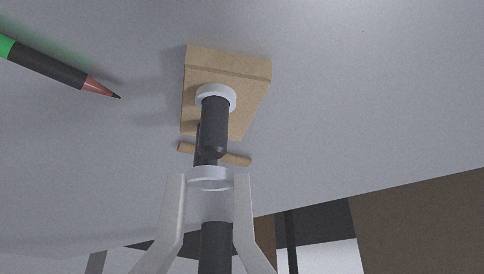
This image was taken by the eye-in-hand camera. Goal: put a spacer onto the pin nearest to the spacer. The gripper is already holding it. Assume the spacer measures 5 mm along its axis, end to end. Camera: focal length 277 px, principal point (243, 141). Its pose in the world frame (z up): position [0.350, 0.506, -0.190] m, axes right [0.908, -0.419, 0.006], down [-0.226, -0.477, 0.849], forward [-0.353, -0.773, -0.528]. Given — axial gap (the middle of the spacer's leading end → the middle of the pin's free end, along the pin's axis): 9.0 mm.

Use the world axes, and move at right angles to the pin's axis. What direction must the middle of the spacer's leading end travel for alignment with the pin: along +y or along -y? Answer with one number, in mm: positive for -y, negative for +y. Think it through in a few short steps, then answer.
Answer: Move right ≈ -0.1 mm, along [0.85, -0.53, 0.01]
Move to the far side ≈ 0.7 mm, along [-0.53, -0.84, -0.09]
y: -0.1 × -0.53 + 0.7 × -0.84 = -0.5 mm
Answer: 0.5
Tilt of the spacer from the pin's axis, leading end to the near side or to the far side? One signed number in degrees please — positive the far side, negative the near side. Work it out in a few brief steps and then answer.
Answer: Leading end at (210, 173)
10 mm back along its center line: (209, 195)
If it were straight, that would be at (209, 194)
The difference has a component of 0.2 px to the far side
At about 0.65 px/mm, that's 0.2 / 0.65 = 0.3 mm
Its back end leans asin(0.3 / 10) = 2° that way, so its leading end points to the near side
Answer: -2
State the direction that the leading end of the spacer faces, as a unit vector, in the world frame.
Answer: [0.05, 0.10, -0.99]
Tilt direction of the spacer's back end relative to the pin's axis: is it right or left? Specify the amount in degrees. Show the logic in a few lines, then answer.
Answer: Leading end at (210, 173)
10 mm back along its center line: (209, 195)
If it were straight, that would be at (209, 194)
The difference has a component of 0.4 px right
At about 2.34 px/mm, that's 0.4 / 2.34 = 0.2 mm
Its back end leans asin(0.2 / 10) = 1° that way, so its leading end points left
Answer: Right, 1°
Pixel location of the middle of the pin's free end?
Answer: (211, 155)
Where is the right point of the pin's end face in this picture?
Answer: (223, 155)
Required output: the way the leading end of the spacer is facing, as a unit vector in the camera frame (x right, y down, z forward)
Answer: [0.00, -0.91, 0.43]
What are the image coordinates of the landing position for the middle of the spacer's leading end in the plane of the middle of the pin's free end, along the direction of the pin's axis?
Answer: (212, 154)
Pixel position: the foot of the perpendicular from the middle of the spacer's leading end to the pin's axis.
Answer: (210, 173)
